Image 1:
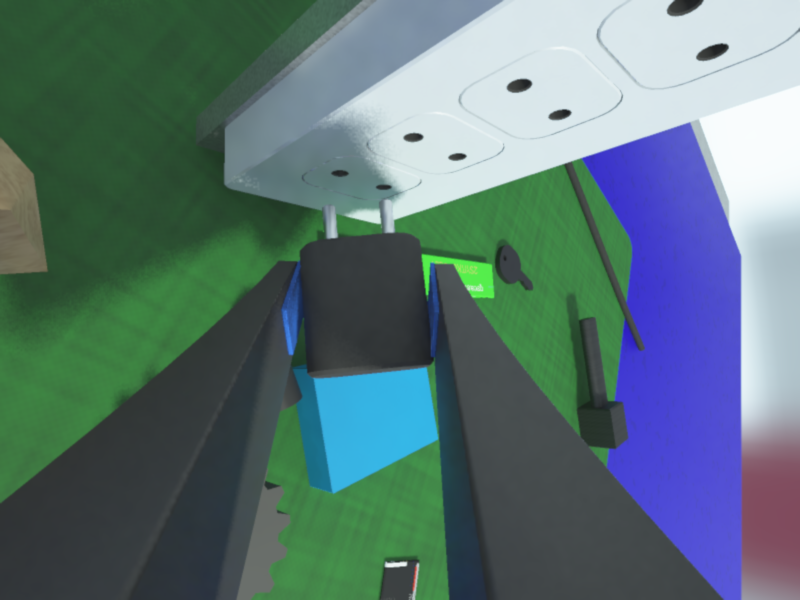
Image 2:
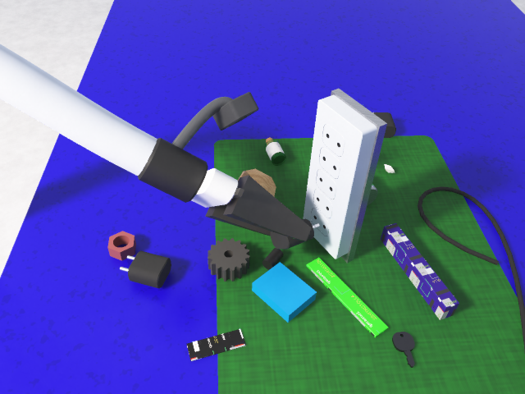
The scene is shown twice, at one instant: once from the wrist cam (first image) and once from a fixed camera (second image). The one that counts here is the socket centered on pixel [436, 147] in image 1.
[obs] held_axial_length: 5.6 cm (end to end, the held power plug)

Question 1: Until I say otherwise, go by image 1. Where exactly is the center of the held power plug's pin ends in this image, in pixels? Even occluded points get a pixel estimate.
[356, 203]
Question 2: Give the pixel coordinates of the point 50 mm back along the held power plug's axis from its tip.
[370, 353]
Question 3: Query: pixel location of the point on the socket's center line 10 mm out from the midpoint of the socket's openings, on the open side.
[438, 181]
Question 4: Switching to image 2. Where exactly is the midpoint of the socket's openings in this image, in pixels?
[322, 203]
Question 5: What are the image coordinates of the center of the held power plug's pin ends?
[314, 225]
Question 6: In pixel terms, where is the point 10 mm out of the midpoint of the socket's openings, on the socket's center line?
[316, 206]
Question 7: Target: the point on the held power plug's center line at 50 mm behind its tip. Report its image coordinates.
[282, 237]
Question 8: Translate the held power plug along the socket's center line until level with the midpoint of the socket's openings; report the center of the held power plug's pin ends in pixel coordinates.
[319, 222]
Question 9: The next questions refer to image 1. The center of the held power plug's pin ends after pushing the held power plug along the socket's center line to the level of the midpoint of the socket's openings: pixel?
[356, 181]
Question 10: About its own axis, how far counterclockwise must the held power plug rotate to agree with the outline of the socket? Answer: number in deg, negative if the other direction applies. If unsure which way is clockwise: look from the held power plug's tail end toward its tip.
-44.2
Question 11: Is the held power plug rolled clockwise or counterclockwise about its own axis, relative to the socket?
counterclockwise
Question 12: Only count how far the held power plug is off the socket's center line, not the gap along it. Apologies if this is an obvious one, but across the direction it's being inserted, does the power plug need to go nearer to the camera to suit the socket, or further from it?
nearer
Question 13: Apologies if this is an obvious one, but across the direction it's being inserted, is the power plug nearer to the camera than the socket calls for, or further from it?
further
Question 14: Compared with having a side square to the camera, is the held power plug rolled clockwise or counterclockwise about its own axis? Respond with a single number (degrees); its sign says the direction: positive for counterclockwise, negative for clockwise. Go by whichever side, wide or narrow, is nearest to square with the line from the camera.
3.0
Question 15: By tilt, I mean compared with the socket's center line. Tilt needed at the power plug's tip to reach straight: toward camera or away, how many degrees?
Toward, 4.3°
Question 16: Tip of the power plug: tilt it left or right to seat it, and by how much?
Right by 4.1°
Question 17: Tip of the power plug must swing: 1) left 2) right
2
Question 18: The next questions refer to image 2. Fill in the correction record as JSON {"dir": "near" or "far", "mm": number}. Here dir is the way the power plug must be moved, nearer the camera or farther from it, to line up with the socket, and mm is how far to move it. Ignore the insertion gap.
{"dir": "near", "mm": 28.8}
